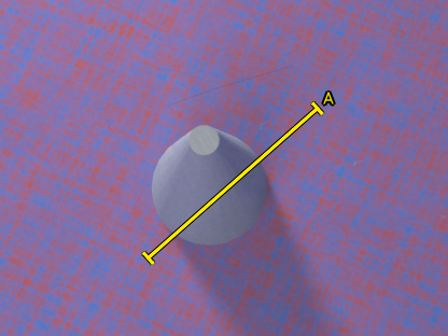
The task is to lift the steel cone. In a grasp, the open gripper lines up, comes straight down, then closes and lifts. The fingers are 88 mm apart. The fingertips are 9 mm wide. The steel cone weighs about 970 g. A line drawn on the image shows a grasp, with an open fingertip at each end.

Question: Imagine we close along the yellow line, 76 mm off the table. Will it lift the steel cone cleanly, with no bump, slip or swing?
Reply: No
